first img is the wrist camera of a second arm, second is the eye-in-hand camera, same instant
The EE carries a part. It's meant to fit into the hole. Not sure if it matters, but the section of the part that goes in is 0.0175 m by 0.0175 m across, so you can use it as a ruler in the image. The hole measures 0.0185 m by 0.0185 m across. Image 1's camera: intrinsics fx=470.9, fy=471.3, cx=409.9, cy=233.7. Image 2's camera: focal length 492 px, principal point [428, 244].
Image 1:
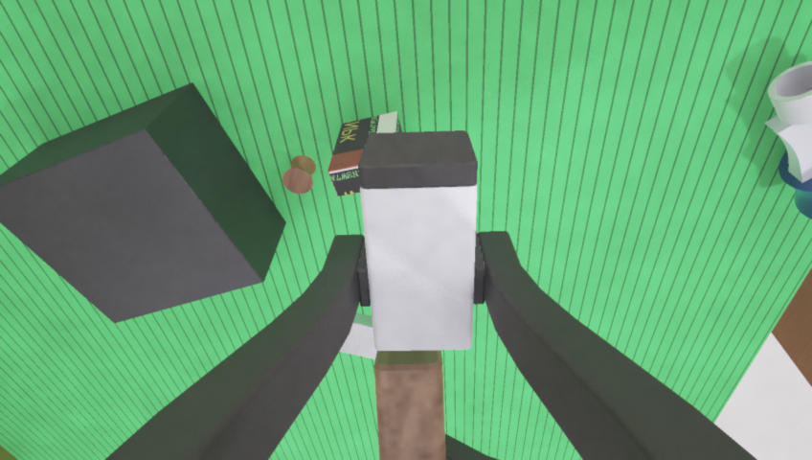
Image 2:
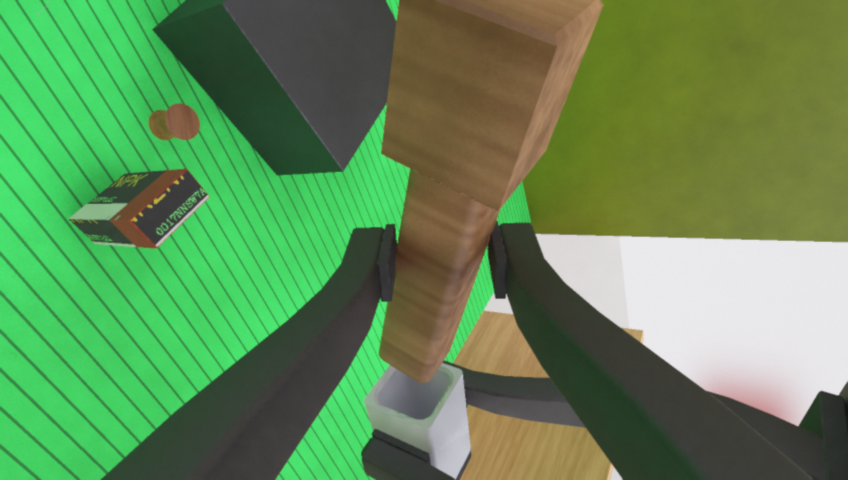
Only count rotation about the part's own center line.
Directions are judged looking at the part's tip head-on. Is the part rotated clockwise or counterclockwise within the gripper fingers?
Counterclockwise
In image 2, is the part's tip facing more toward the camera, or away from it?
Away
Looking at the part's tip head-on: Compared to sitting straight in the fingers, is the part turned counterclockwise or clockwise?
Counterclockwise
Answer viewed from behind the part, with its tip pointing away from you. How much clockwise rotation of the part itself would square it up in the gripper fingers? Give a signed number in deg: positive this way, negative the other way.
-29
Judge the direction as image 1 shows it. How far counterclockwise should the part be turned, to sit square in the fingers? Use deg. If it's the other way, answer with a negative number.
-29
